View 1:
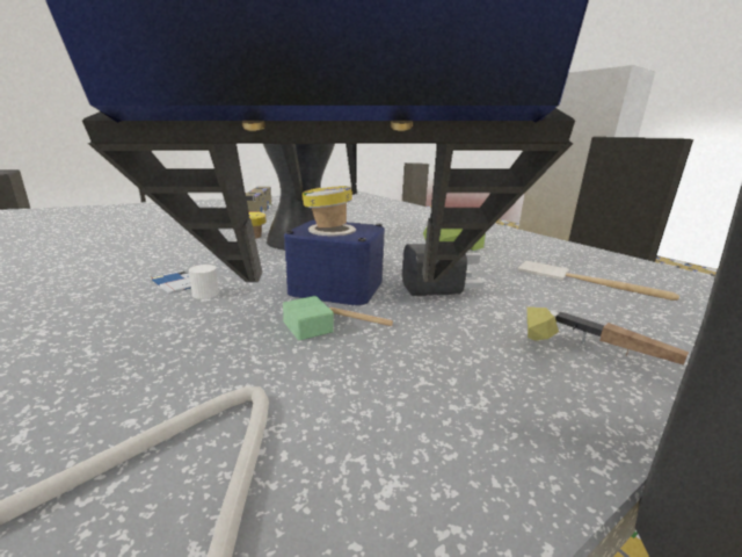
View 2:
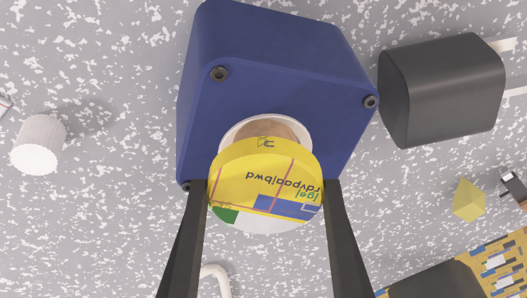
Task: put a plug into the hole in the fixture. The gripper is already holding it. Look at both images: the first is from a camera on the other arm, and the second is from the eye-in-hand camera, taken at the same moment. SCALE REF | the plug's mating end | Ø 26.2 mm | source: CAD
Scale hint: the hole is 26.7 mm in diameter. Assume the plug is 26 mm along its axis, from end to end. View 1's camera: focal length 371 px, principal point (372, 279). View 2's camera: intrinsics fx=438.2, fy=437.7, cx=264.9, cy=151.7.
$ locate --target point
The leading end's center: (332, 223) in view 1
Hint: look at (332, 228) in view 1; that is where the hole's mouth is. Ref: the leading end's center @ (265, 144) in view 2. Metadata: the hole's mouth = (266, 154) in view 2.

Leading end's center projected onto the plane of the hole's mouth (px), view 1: (332, 226)
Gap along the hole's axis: 2 mm

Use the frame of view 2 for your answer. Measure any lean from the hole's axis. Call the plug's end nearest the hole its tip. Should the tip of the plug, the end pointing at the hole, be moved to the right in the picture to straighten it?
No

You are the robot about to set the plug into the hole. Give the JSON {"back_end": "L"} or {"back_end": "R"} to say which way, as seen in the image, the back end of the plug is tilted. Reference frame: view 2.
{"back_end": "L"}
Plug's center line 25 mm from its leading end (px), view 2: (265, 197)
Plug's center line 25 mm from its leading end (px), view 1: (326, 191)
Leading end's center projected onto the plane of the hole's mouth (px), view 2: (264, 141)

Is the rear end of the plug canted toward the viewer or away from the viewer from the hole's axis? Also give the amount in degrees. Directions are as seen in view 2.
Toward, 1°

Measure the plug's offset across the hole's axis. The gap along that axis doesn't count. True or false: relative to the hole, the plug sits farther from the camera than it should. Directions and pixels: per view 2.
False

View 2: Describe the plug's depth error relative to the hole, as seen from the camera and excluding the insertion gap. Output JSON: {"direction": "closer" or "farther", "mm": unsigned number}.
{"direction": "closer", "mm": 7}
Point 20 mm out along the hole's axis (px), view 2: (274, 194)
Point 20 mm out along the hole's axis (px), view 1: (332, 201)

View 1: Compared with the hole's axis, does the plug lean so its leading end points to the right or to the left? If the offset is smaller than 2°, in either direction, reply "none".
Right

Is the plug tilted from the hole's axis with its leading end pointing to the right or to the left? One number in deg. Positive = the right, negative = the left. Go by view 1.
+9
